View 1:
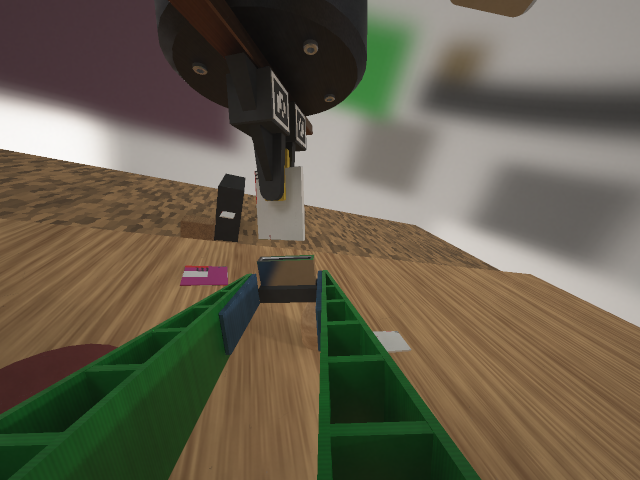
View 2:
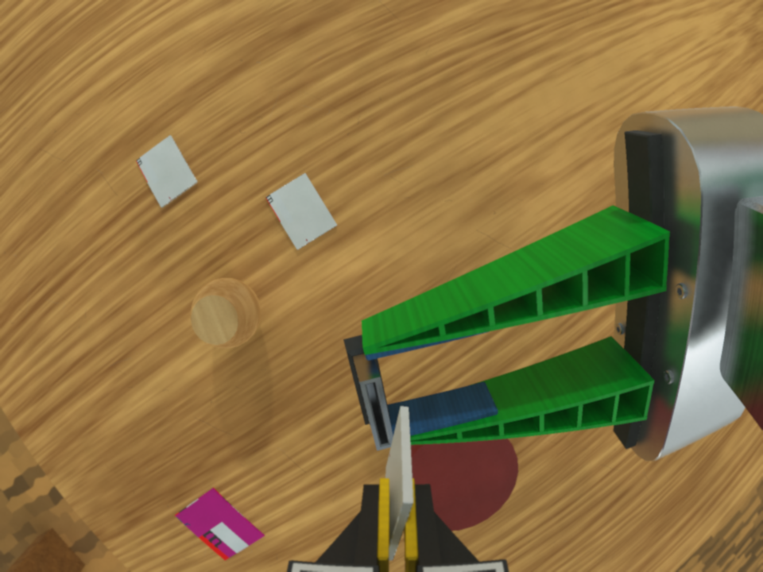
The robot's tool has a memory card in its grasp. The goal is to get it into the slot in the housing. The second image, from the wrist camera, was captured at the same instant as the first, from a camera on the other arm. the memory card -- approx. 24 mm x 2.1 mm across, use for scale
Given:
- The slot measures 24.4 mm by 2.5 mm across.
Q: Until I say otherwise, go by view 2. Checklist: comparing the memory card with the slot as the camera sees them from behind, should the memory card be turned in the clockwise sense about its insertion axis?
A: No
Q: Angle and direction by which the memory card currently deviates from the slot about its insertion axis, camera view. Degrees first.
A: 18° clockwise
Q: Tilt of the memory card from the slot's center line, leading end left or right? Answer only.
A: Right
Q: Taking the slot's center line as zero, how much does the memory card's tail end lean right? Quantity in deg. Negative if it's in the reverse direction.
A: -12
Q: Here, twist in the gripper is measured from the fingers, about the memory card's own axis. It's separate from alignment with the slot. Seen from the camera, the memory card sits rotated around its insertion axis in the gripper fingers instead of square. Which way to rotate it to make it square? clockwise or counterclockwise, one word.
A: counterclockwise
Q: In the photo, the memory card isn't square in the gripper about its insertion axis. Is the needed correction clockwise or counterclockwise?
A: Counterclockwise
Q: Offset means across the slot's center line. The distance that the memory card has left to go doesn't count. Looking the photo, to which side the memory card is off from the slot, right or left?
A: Right
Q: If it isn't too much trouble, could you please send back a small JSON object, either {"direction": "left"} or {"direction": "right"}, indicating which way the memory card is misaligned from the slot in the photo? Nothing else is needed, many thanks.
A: {"direction": "right"}
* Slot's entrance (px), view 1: (286, 258)
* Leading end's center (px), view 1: (281, 239)
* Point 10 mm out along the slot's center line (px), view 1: (283, 239)
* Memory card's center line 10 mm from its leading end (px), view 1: (280, 218)
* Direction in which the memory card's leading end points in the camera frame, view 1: [0.02, 0.99, 0.14]
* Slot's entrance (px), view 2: (378, 416)
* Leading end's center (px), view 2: (396, 439)
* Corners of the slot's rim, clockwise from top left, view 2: (366, 385), (375, 383), (389, 443), (381, 445)
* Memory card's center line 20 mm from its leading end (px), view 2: (397, 494)
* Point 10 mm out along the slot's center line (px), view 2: (385, 438)
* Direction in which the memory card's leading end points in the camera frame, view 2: [0.02, -0.38, 0.92]
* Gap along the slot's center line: 10.8 mm
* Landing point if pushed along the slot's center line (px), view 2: (388, 415)
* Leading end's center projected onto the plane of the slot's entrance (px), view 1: (283, 260)
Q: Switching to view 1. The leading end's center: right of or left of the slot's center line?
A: Left
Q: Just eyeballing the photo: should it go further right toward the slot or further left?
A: It should go further right.
